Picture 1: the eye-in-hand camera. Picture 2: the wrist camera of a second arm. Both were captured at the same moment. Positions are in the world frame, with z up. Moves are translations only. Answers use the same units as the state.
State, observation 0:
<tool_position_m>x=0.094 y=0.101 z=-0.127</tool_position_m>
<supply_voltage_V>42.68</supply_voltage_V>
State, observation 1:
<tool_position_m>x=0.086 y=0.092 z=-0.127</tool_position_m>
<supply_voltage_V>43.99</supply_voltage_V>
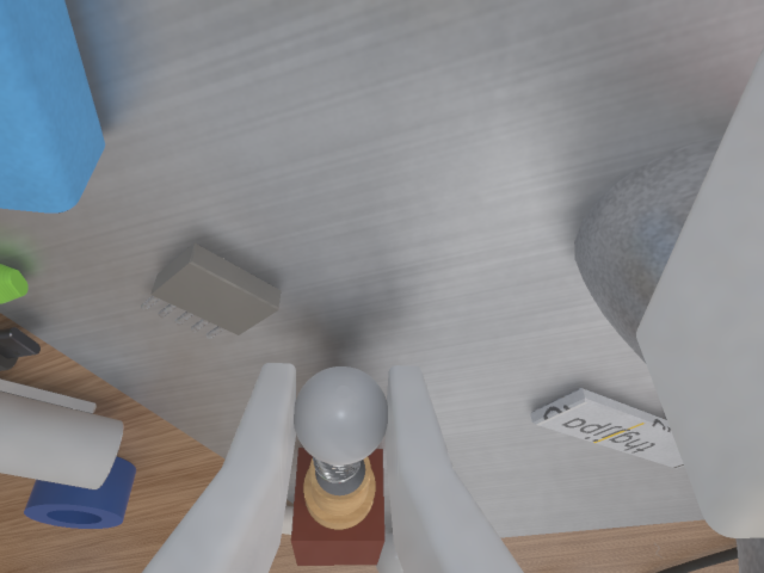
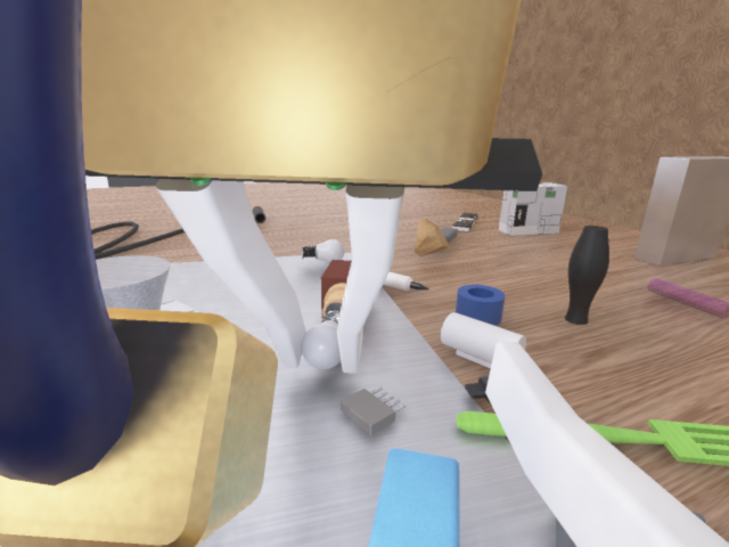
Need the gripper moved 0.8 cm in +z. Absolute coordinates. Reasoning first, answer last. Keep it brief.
Now at x=0.086 y=0.092 z=-0.127
Move by x=0.000 y=0.000 z=0.008
x: 0.086 + 0.000 = 0.086
y: 0.092 + 0.000 = 0.092
z: -0.127 + 0.008 = -0.119
So: x=0.086 y=0.092 z=-0.119
